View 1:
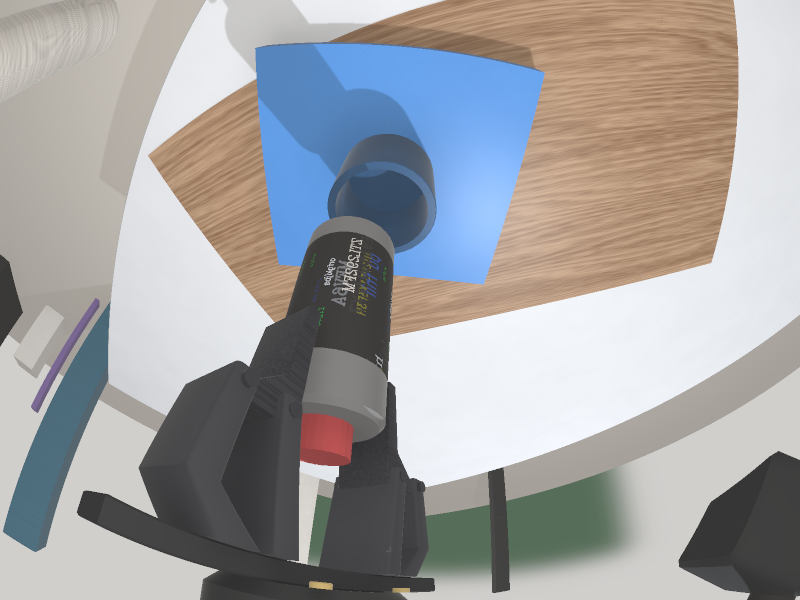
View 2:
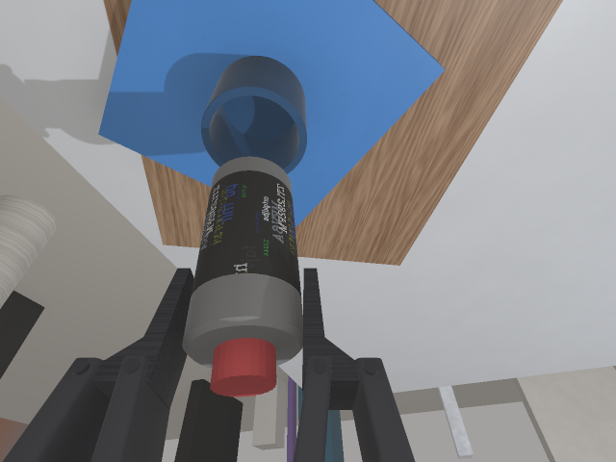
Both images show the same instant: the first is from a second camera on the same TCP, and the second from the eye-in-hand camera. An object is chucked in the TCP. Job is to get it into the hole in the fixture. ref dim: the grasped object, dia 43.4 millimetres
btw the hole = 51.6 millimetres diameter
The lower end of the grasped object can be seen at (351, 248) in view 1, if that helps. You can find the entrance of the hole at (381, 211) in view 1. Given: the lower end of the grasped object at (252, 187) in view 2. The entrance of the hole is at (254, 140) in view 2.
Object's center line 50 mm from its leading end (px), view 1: (337, 328)
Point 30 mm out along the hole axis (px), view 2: (249, 170)
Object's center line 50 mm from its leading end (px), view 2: (249, 258)
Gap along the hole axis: 26 mm
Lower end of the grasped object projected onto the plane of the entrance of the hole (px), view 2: (256, 161)
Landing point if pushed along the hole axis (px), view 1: (359, 221)
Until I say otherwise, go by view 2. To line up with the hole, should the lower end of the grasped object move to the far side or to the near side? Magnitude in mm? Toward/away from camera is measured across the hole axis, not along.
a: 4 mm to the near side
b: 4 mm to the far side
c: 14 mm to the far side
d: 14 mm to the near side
d
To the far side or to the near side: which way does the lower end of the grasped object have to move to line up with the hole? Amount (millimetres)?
Near side, 14 mm
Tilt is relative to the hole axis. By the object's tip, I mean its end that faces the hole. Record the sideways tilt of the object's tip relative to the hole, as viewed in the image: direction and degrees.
Left, 4°
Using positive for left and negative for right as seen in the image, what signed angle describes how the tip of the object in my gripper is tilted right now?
4°
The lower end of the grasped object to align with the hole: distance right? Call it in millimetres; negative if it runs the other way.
-3
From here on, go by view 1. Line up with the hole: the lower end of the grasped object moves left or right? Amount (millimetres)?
Right, 11 mm
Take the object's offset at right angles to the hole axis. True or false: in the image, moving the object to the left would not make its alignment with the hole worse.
False
